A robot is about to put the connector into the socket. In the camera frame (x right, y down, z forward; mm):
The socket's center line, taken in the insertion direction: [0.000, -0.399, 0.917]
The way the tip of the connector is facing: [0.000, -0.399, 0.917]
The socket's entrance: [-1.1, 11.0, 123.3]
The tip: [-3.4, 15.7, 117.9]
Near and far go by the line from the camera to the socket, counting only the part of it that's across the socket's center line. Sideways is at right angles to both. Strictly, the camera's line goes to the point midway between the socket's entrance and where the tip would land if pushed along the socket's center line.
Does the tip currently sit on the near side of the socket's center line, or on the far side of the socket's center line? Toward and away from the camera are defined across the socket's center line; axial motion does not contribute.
Far side
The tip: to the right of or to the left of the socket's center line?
Left
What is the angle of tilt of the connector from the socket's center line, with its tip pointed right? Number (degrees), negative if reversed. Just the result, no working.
0
